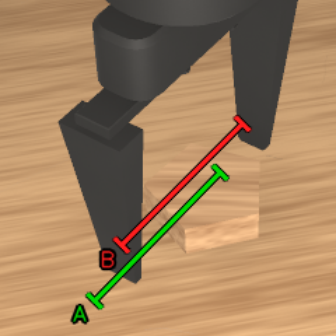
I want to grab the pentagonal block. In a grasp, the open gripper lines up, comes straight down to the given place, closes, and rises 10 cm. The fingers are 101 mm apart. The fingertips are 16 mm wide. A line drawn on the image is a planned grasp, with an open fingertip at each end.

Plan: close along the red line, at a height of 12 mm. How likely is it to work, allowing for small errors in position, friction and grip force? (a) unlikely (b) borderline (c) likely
c
